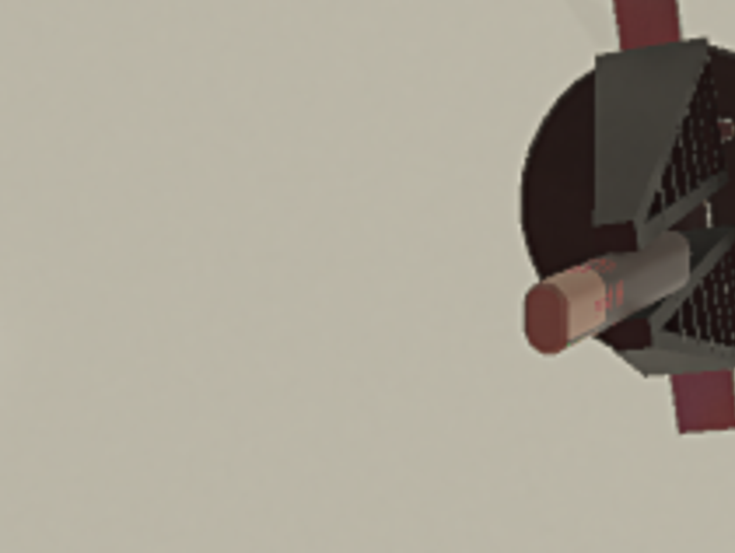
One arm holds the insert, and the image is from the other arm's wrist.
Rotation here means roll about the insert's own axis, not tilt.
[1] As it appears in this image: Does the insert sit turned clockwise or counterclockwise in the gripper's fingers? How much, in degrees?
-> Clockwise, 11°
